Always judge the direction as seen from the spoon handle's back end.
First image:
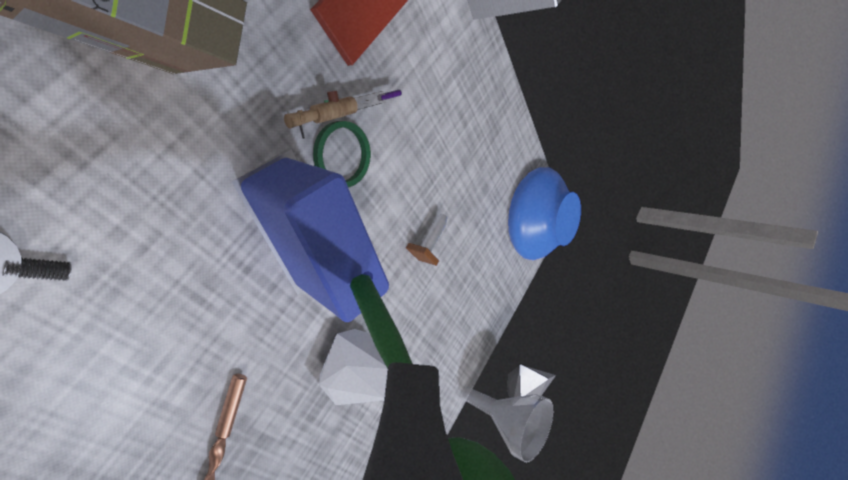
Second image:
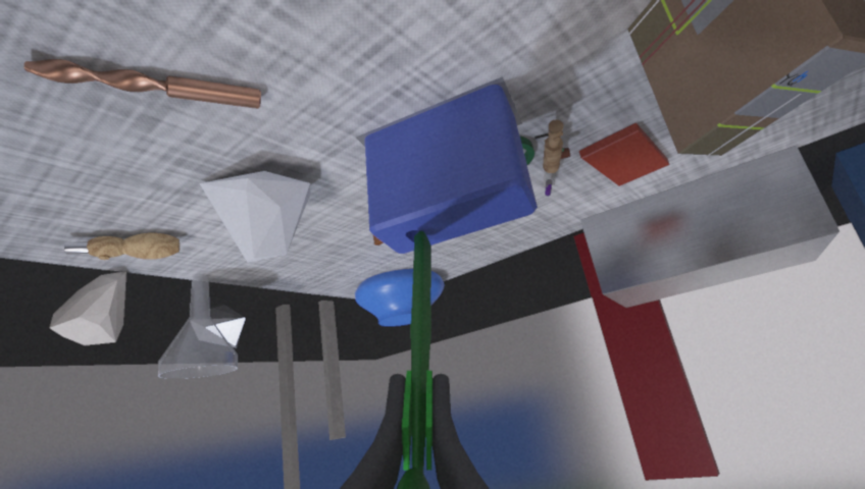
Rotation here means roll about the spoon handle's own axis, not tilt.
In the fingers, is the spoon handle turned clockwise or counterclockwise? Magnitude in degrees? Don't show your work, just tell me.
counterclockwise, 26 degrees
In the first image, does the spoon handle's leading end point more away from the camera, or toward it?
away
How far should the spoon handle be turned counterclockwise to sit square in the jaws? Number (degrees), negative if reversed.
-26
